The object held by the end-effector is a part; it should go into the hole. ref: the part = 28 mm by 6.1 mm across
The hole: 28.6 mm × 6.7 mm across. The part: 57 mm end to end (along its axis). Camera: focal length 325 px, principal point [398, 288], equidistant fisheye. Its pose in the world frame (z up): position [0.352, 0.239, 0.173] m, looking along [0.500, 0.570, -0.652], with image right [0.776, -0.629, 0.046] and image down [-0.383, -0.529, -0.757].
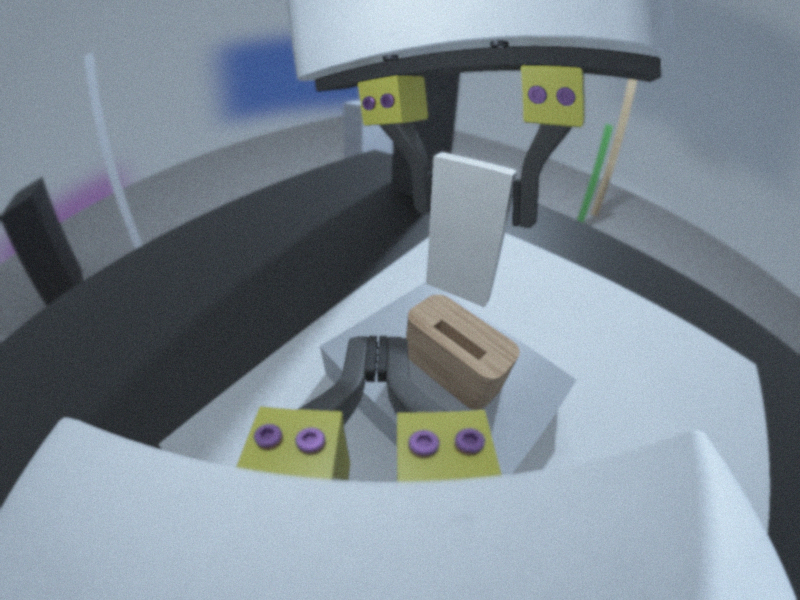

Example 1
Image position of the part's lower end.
[457, 291]
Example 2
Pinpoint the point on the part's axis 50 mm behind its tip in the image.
[472, 181]
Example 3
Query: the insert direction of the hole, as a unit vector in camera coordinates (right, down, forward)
[-0.05, 0.76, 0.65]
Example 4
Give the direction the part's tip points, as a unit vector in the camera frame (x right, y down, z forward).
[0.00, 0.76, 0.65]
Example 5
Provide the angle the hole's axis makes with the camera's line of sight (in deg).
42°
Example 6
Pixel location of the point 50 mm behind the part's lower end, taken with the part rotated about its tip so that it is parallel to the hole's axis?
[478, 182]
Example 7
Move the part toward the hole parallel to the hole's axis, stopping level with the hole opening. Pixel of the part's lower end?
[448, 331]
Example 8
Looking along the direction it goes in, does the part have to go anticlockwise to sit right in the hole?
No
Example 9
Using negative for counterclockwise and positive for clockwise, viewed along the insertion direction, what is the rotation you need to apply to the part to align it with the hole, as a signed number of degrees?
+13°
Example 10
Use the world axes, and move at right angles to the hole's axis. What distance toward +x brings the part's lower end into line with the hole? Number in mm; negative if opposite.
1.0
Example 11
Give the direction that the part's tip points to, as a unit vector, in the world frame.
[0.03, -0.03, -1.00]
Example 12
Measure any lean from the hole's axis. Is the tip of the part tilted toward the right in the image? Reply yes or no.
yes
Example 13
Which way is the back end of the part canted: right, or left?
It's canted left.
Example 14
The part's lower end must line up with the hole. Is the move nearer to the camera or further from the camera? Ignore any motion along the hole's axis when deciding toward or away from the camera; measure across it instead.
Nearer
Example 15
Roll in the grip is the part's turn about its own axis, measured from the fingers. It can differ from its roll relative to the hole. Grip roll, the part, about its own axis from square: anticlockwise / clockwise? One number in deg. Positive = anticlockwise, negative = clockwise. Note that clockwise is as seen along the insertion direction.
-1
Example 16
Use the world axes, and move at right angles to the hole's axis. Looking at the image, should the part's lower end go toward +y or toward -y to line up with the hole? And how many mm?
-y, 6.7 mm
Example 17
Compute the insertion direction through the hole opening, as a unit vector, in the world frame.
[0.00, 0.00, -1.00]
